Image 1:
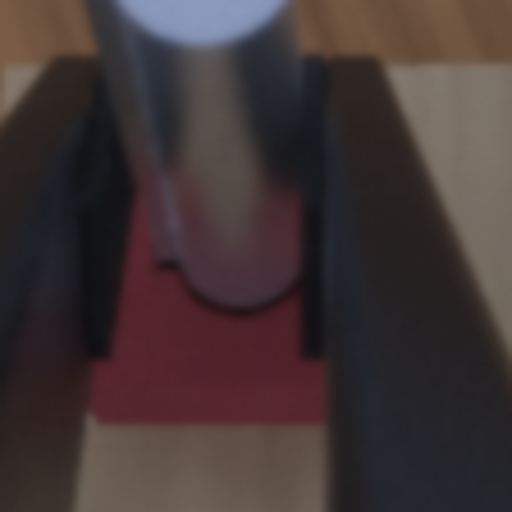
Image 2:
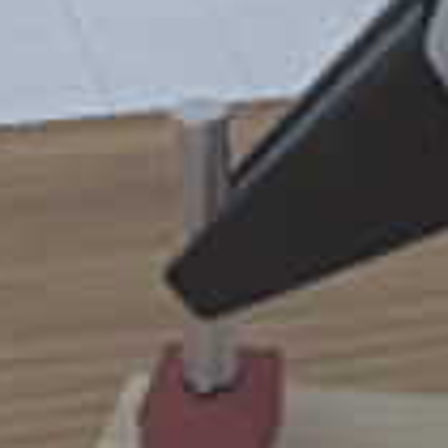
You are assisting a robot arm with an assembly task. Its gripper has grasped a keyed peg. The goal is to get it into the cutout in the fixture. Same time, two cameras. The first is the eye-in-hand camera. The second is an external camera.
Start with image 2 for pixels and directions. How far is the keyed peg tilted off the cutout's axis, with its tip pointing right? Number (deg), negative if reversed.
0.0

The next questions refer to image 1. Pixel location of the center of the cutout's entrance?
(243, 248)

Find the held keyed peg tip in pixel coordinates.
(241, 244)

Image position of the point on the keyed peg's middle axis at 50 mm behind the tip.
(211, 19)

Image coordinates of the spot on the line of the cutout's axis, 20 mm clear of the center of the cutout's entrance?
(233, 176)

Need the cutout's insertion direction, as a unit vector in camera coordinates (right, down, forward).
[0.00, 0.39, 0.92]

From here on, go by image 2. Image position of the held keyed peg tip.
(210, 373)

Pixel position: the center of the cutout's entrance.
(211, 378)

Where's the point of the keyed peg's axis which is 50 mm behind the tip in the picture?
(201, 153)

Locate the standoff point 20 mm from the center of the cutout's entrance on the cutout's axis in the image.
(207, 293)

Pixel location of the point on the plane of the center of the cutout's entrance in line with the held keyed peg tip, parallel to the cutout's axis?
(210, 378)

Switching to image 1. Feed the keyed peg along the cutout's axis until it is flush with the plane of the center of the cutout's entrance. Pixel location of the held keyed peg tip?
(242, 248)

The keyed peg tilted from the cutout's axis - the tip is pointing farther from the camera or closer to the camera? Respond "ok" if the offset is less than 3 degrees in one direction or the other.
ok

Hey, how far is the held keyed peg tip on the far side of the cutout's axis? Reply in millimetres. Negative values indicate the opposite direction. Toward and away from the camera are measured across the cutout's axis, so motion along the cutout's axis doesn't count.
0.1
